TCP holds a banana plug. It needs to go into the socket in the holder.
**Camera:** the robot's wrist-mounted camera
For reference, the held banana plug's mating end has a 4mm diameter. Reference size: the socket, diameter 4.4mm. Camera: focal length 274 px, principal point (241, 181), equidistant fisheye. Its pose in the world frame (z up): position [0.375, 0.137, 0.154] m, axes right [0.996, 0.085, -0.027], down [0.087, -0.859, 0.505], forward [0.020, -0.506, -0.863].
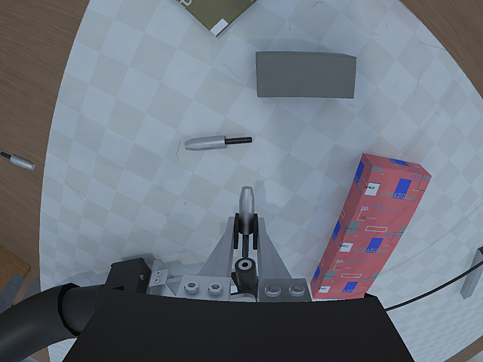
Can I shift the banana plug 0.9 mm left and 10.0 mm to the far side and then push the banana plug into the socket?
Not yet. Swing the banana plug's rear end 9.0° left and 15.3° to the near side, pivoting on its tip. Then make that move, and slide it straight in.

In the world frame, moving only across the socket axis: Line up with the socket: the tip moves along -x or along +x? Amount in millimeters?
-x, 2.2 mm

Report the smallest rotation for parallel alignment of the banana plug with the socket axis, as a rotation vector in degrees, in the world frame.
[16, 3, 7]

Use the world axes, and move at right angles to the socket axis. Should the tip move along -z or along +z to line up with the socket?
-z

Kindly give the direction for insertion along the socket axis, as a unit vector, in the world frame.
[0.20, -0.98, -0.02]
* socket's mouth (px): (245, 264)
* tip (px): (245, 257)
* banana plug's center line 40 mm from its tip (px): (246, 196)
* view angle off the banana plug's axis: 58.9°
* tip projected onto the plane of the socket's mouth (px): (248, 275)
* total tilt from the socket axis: 17.7°
